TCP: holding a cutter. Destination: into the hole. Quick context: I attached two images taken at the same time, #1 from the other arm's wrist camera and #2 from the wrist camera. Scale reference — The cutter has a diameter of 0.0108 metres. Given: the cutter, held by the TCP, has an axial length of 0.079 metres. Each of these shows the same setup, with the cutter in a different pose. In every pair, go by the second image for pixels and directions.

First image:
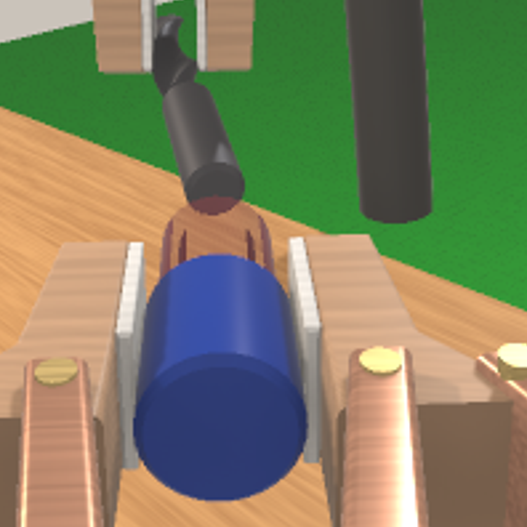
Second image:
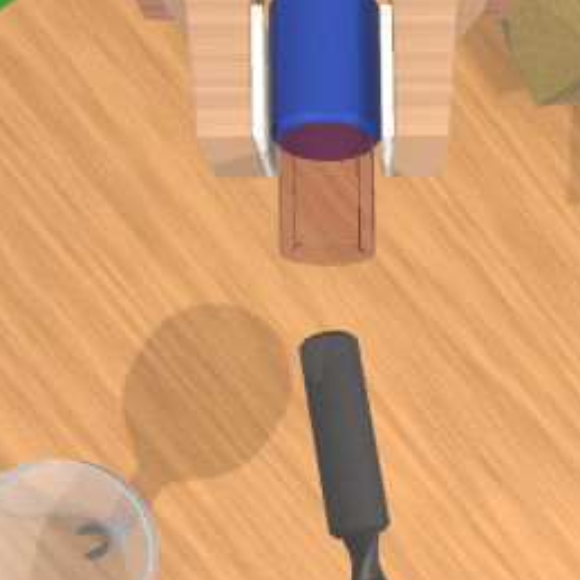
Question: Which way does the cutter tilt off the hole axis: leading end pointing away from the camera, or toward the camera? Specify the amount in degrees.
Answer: away, 7°
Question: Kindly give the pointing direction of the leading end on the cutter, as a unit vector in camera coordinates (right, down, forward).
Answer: [-0.17, -0.97, 0.17]

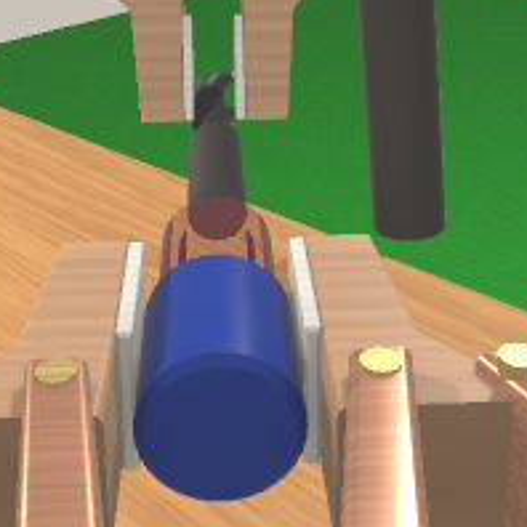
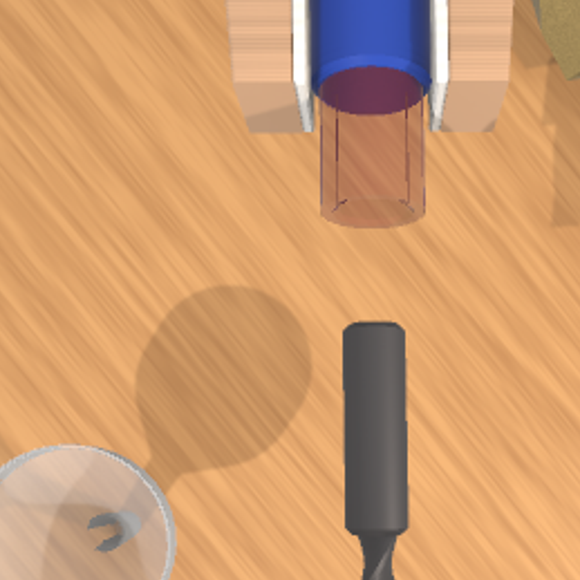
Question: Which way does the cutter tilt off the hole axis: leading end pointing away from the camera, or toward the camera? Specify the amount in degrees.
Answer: toward, 1°
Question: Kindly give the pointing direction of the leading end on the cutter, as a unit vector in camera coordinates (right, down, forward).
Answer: [-0.02, -1.00, 0.04]

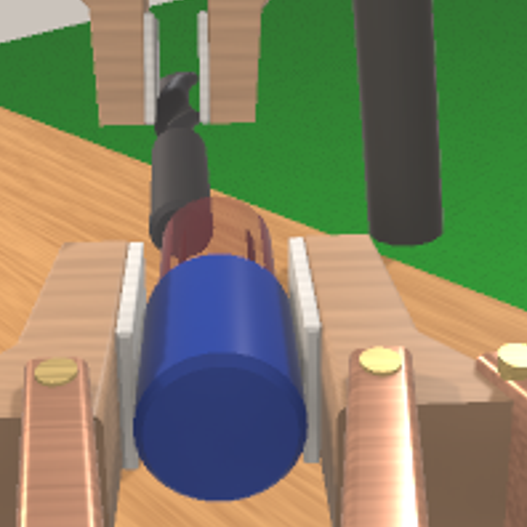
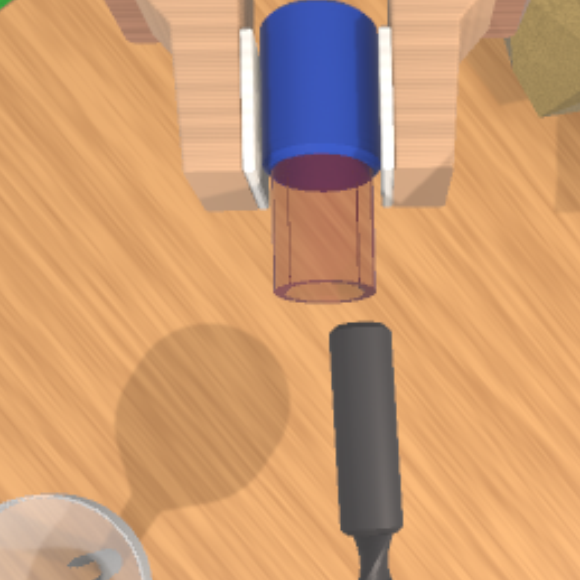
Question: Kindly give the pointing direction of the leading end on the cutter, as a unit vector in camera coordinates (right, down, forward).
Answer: [-0.06, -1.00, 0.05]

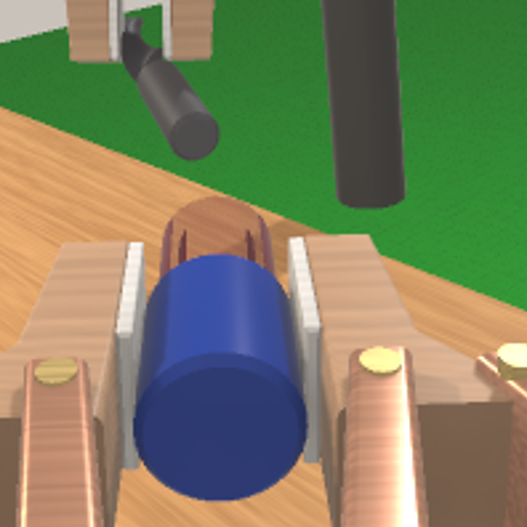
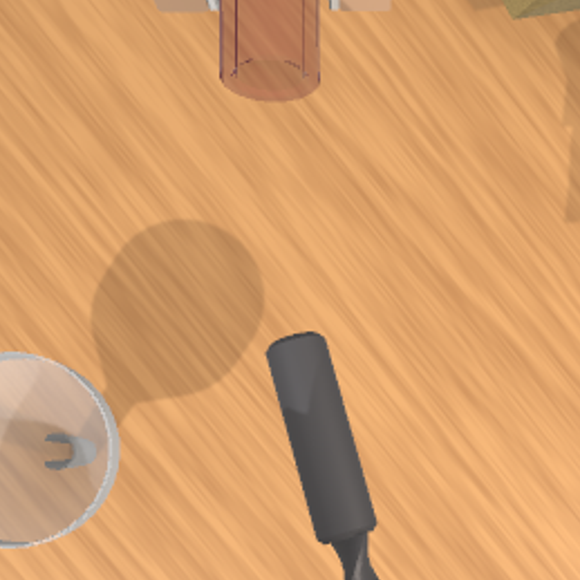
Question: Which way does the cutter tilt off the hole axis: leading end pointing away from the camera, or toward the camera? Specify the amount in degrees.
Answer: away, 4°
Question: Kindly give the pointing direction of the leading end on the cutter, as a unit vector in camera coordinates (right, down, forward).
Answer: [-0.27, -0.96, 0.09]

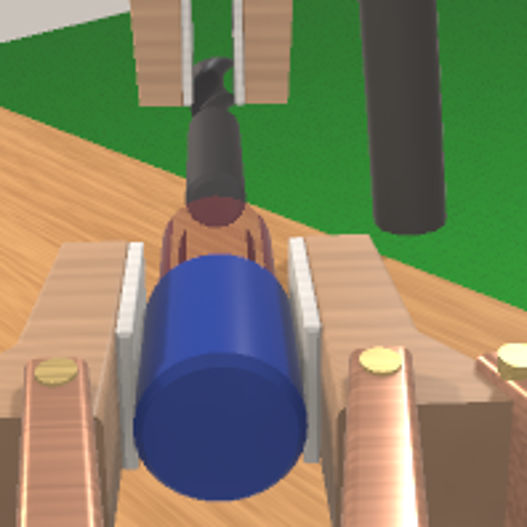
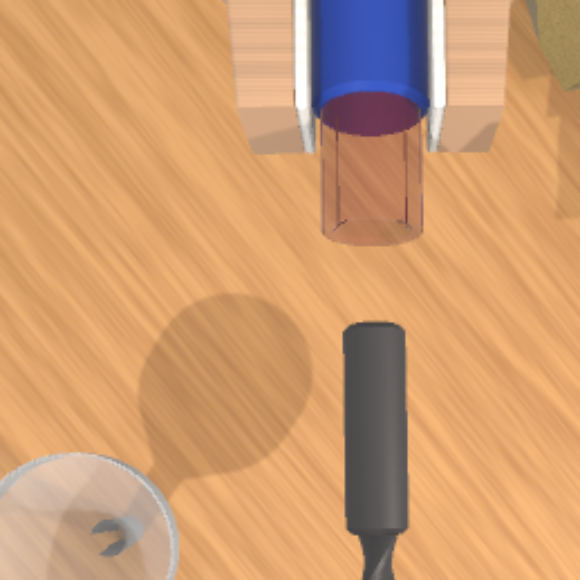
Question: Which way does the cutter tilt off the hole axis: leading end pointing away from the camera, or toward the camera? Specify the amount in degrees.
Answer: 0°
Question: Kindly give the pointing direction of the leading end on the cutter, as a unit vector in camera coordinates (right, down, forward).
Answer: [-0.02, -1.00, 0.05]
